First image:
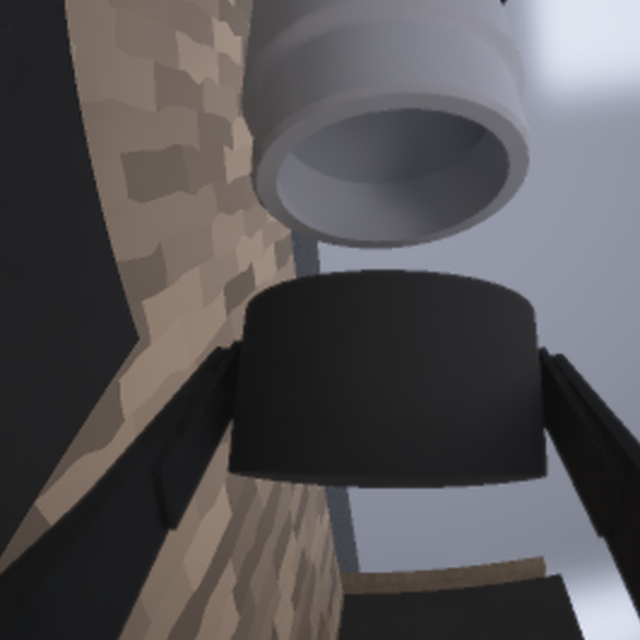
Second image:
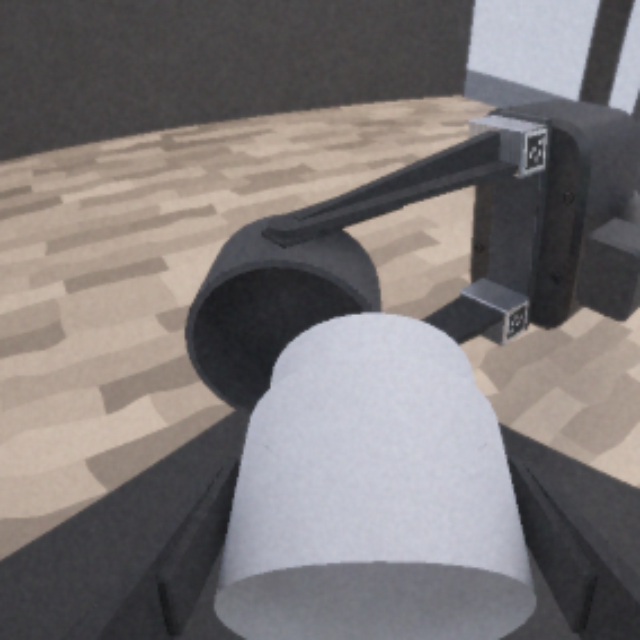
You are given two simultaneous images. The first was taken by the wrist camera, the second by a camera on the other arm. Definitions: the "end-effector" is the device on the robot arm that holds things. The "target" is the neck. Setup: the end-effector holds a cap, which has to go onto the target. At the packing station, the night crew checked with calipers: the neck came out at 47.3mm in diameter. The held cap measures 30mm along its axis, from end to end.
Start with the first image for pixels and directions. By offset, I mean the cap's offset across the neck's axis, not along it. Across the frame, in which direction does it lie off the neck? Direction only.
left
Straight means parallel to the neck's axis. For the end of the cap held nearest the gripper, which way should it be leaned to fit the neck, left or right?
right
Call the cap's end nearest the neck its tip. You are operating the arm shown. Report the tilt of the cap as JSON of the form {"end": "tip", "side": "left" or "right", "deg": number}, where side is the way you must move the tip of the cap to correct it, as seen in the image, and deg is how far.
{"end": "tip", "side": "left", "deg": 6}
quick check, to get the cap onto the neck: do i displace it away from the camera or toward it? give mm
toward the camera, 23.1 mm
